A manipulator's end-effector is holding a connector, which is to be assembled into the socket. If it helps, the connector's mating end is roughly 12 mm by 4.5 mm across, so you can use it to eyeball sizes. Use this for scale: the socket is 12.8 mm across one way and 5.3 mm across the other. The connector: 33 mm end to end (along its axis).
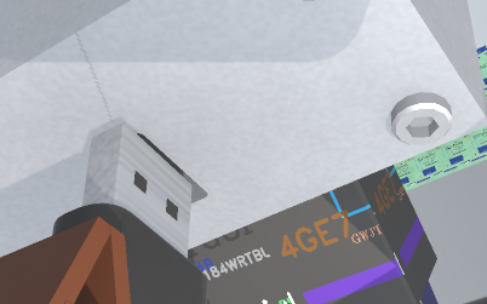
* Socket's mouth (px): [158, 173]
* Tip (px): [143, 161]
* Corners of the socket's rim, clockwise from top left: [102, 150], [139, 131], [210, 195], [174, 211]
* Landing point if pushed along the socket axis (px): [145, 141]
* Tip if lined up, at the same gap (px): [156, 192]
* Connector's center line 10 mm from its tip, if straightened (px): [136, 235]
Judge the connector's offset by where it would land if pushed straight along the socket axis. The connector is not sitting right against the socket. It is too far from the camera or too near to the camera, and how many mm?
Too near to the camera, by 5.0 mm.
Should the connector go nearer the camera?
No
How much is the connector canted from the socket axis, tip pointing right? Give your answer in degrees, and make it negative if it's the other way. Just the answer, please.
0
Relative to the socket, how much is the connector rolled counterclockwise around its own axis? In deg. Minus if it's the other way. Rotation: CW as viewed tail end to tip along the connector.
-1
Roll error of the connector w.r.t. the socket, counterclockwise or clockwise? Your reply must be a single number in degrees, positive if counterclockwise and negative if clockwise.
-1
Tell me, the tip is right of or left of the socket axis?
Left
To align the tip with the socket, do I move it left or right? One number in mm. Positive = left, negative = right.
-1.7
